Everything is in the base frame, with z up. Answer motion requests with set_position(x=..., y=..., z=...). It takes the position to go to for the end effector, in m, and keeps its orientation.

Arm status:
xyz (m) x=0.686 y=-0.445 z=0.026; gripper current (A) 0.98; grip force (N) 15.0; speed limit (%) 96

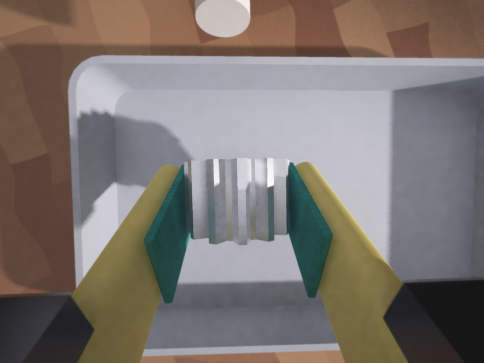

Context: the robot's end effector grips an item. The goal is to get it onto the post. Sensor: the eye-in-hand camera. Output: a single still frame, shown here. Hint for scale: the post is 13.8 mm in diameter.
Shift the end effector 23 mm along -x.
set_position(x=0.663, y=-0.445, z=0.026)
